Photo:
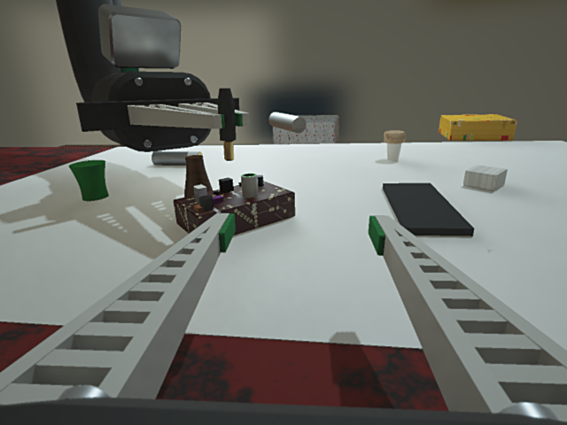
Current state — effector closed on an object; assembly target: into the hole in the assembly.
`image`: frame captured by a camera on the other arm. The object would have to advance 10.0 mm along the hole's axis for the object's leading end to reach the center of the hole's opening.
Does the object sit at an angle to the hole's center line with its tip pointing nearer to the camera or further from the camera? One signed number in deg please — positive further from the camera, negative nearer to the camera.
-1
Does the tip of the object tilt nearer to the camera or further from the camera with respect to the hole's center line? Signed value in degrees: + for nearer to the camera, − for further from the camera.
1
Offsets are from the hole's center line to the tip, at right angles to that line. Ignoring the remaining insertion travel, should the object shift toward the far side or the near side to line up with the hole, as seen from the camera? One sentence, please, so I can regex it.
It should shift toward the far side.
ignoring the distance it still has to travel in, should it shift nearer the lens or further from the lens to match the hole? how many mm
further from the lens, 4 mm
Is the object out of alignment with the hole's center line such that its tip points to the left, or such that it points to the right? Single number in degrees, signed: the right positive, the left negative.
-2
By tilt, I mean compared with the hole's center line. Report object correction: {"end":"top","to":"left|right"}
{"end":"top","to":"left"}
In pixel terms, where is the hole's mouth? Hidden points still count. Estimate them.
[248, 175]
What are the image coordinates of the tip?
[229, 160]
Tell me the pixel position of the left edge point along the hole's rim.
[243, 175]
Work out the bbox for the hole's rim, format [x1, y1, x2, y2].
[243, 173, 254, 176]
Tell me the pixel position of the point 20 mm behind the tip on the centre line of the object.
[227, 122]
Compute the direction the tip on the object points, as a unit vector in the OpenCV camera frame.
[0.01, 0.94, 0.34]
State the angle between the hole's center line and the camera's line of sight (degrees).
75
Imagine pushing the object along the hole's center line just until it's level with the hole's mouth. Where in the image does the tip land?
[231, 178]
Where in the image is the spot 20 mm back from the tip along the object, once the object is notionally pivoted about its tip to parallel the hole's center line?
[225, 122]
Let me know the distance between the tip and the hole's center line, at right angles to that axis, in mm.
11
